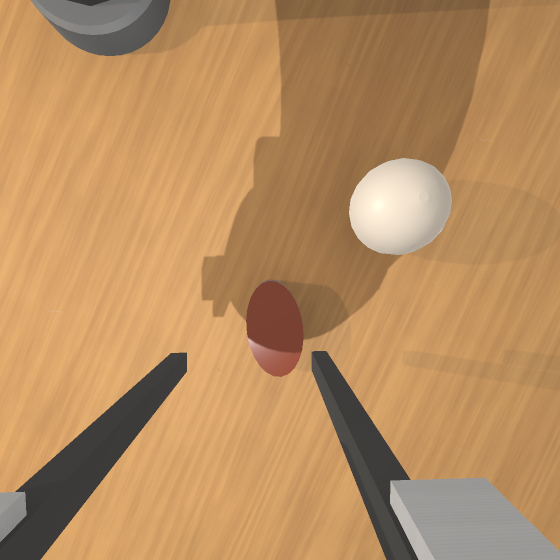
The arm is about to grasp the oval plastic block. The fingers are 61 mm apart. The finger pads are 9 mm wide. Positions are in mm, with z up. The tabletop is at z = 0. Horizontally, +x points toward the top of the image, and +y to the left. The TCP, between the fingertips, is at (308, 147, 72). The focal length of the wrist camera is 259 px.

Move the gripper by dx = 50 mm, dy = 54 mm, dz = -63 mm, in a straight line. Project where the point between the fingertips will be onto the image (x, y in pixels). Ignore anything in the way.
(180, 261)

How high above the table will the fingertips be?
10 mm

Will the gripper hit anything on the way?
No.

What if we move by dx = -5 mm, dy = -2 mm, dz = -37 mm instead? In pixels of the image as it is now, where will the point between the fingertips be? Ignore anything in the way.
(257, 347)

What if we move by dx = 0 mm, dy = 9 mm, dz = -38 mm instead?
(239, 339)

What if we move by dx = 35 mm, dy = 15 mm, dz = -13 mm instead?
(223, 288)

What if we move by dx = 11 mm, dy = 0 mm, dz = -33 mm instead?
(253, 324)

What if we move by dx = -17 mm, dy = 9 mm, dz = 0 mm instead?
(231, 395)

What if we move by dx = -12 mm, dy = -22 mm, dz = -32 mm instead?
(289, 361)

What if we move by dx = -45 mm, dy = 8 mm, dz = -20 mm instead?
(239, 426)

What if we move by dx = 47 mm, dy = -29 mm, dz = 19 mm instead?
(316, 266)
